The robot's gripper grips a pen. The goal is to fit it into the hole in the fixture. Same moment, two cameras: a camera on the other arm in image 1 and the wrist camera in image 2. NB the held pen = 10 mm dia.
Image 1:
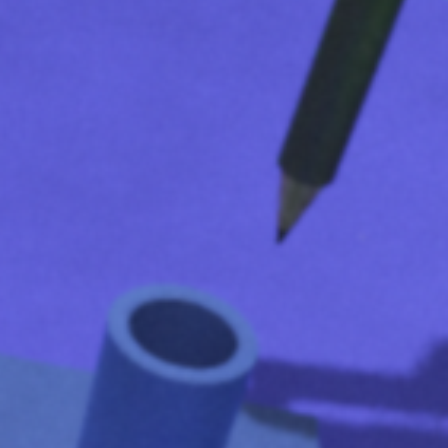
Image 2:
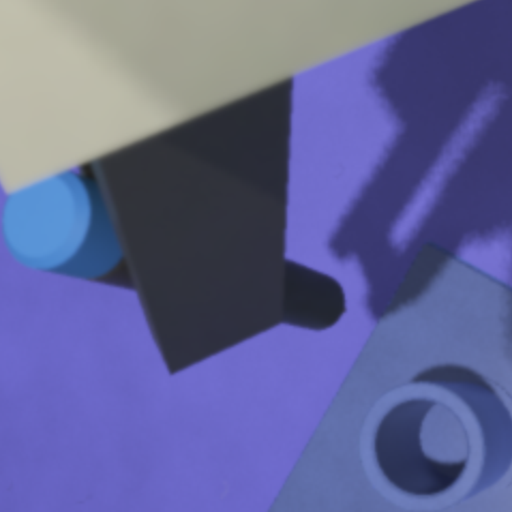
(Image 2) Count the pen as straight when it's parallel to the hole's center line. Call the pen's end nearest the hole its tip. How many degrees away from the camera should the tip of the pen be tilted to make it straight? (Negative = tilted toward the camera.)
-2°

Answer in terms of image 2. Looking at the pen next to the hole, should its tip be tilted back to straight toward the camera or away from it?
Its tip should be tilted back toward the camera.

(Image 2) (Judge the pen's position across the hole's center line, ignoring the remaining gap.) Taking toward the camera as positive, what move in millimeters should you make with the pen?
14 mm

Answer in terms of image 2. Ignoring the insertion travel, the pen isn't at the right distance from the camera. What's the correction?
Bring it closer to the camera.

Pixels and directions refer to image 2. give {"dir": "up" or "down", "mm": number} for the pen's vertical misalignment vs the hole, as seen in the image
{"dir": "up", "mm": 25}
